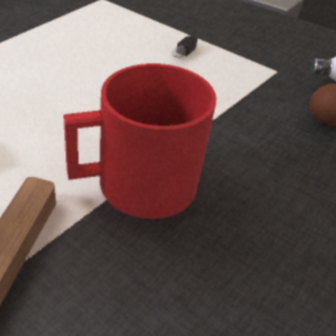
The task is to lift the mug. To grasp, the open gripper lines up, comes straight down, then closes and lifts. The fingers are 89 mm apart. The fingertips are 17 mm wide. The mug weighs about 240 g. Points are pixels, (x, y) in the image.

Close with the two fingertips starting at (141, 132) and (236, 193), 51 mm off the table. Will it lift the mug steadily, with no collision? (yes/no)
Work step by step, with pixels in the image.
Way in: clear.
The fingers overlap it by 41 mm from their tips.
Width at the pads: 5 mm
Once gripped, the pads press on it head-on.
Weight: about 240 g
Center of mass: (144, 148), 43 mm horizontally from the middle of where it's gripped
The pads can hold that.
Answer: yes
